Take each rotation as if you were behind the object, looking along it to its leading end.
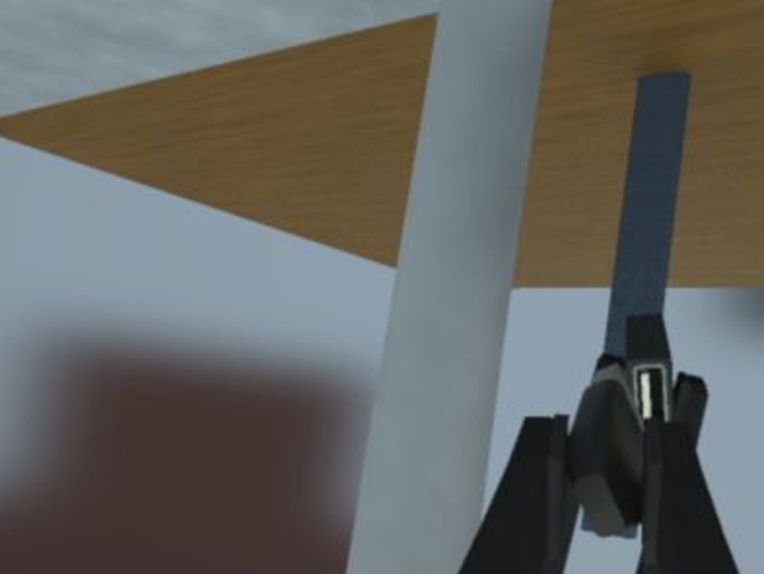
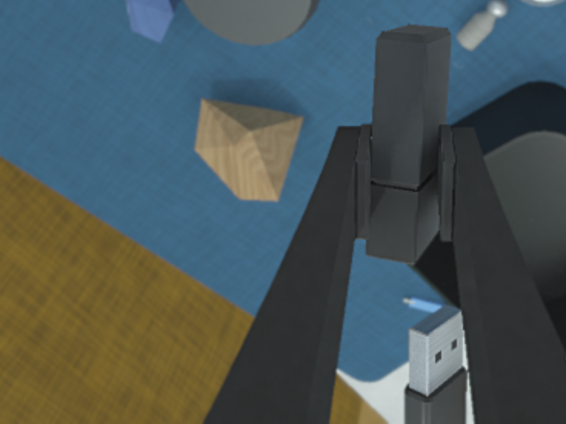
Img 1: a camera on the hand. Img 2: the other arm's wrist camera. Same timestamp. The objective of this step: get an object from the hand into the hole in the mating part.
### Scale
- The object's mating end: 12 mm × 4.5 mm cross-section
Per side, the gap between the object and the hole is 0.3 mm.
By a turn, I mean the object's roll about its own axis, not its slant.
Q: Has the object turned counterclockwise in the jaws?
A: Yes
